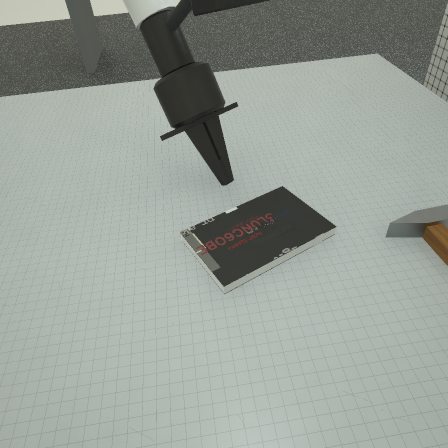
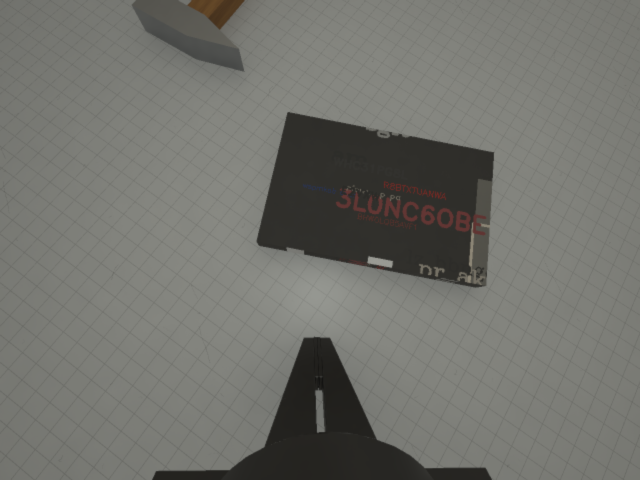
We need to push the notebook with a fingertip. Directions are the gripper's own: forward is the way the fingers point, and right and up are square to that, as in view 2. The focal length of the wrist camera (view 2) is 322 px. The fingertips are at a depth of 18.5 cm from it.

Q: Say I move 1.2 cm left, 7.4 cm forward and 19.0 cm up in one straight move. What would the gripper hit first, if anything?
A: Nothing

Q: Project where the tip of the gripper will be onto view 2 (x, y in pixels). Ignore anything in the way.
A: (303, 4)
